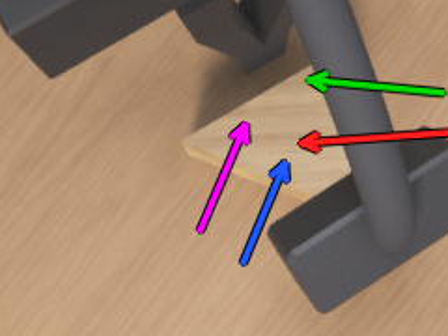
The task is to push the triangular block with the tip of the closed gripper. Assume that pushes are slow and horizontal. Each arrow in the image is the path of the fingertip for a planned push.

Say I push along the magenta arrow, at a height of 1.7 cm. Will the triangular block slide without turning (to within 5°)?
No
